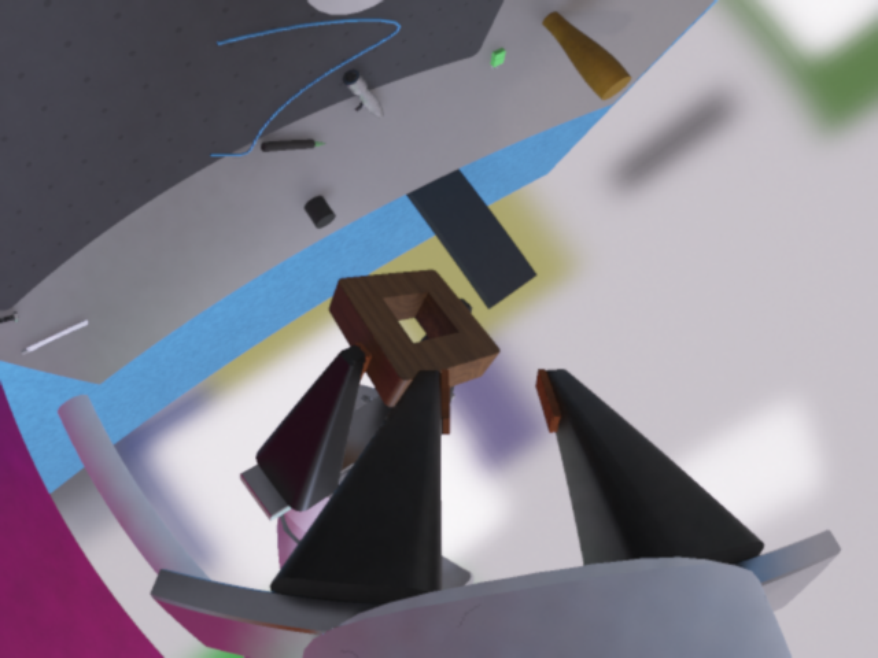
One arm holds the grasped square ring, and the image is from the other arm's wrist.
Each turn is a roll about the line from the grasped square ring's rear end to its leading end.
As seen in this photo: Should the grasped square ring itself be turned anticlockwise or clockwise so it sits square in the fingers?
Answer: anticlockwise
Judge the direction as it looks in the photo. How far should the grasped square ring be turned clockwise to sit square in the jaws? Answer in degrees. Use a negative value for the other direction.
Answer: -12
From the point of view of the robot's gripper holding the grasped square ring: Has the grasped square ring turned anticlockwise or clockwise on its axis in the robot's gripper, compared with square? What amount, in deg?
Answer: 12° anticlockwise
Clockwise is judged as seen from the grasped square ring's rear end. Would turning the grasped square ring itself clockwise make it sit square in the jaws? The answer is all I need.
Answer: yes
